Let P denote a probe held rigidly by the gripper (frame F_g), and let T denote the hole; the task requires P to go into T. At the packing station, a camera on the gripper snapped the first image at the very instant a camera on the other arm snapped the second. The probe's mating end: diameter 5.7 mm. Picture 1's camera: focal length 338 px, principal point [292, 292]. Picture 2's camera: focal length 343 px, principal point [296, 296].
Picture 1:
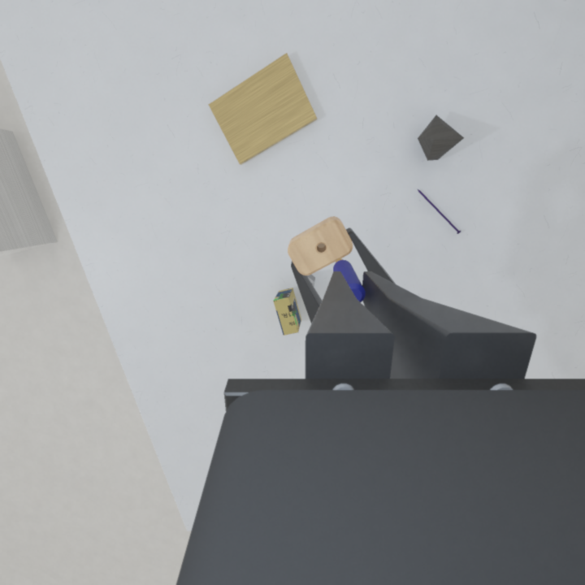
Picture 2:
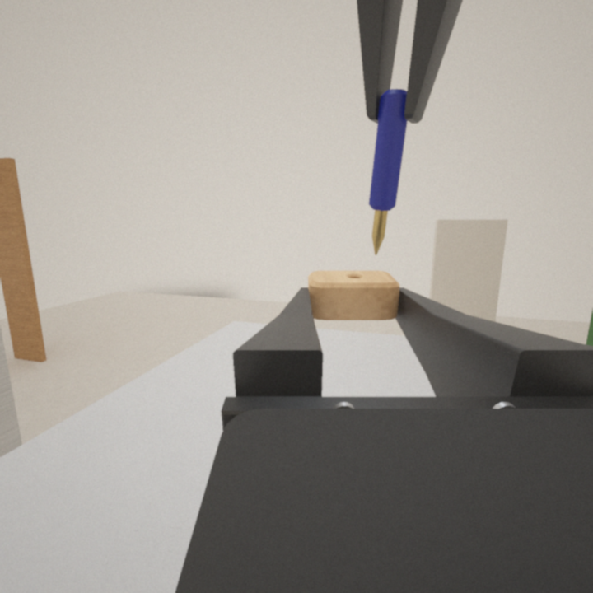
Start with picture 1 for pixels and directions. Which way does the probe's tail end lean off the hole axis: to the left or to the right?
Right

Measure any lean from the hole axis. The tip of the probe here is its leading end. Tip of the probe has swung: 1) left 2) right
1

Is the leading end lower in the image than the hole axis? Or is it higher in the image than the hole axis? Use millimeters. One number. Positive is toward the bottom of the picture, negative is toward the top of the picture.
+4

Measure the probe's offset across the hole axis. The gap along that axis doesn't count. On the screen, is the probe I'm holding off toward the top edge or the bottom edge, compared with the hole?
bottom

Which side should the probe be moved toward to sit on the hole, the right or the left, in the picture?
left

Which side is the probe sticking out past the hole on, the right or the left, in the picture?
right
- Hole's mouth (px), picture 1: [321, 248]
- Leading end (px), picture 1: [338, 259]
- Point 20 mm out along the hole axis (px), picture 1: [322, 256]
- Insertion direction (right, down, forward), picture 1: [0.06, -0.37, 0.93]
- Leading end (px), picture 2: [375, 255]
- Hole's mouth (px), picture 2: [354, 276]
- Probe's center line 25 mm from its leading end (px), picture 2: [382, 197]
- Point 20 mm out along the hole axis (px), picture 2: [356, 234]
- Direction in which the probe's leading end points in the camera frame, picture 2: [-0.05, 0.94, 0.33]
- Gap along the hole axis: 12 mm
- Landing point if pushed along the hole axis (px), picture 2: [373, 281]
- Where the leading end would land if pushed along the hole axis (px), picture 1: [337, 254]

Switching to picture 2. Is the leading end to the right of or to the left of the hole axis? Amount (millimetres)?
9 mm right

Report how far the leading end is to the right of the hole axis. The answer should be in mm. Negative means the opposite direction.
+9

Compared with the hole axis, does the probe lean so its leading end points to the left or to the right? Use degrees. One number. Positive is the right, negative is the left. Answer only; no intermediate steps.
-2.8

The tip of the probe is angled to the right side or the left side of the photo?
It is angled to the left side.
